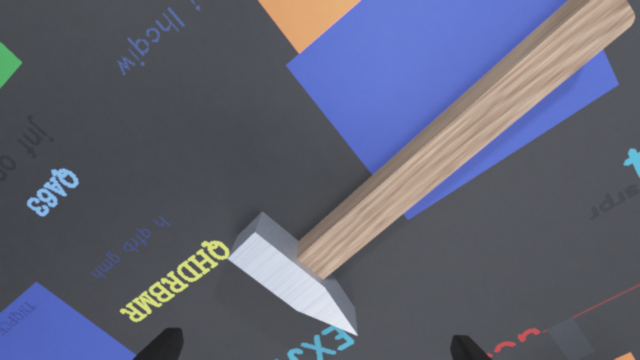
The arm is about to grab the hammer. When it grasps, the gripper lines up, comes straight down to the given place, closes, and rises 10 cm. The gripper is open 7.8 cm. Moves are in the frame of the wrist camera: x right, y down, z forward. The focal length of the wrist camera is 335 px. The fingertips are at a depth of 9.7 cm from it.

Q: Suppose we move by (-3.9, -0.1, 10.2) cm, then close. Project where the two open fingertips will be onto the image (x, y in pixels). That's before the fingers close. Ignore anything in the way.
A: (187, 254) and (318, 258)

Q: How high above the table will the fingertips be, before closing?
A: 3.1 cm

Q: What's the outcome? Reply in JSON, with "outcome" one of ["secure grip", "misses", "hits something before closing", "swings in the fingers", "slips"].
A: {"outcome": "misses"}

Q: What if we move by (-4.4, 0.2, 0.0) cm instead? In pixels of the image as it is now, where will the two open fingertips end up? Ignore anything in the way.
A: (32, 342) and (300, 349)

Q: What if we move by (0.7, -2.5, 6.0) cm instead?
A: (250, 222) and (416, 226)

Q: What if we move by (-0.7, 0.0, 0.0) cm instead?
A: (159, 335) and (427, 342)

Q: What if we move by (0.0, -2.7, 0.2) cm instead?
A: (185, 242) and (448, 249)
